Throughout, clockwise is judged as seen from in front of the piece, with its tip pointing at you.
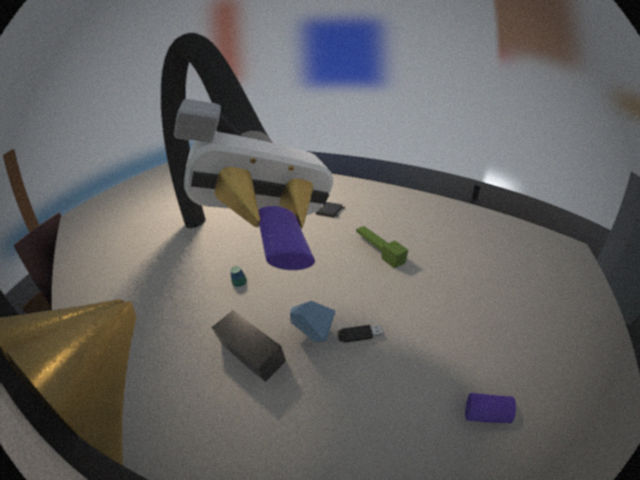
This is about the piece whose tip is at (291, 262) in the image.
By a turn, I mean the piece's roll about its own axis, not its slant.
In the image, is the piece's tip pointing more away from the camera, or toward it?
Toward

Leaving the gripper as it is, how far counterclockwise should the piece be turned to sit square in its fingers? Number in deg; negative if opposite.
0.4
